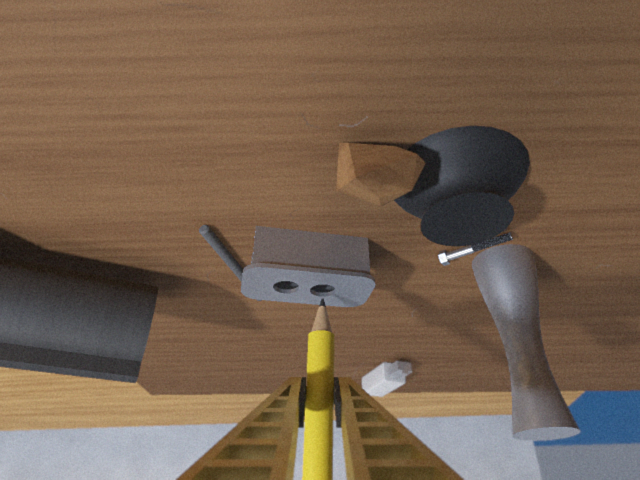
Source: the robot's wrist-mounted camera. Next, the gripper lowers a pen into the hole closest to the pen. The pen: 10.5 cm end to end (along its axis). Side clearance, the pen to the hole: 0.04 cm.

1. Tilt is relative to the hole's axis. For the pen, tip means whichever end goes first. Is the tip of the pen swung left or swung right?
It's swung right.
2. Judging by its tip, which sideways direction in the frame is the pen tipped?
Right
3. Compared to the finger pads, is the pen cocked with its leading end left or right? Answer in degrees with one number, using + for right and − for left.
+2
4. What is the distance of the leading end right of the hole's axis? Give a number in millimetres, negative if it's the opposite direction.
-0.1
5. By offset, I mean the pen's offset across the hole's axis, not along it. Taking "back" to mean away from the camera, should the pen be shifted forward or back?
back
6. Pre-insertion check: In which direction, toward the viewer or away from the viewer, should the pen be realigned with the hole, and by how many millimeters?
Away from the viewer, 2.0 mm
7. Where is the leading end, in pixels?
[322, 298]
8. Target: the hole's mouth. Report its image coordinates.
[322, 290]
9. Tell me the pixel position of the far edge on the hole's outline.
[322, 296]
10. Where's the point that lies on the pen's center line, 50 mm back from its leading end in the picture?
[319, 418]
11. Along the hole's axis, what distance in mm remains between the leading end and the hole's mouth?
5.1 mm
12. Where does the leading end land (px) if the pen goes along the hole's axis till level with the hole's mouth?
[322, 288]
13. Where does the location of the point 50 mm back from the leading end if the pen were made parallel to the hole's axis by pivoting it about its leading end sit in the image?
[323, 418]
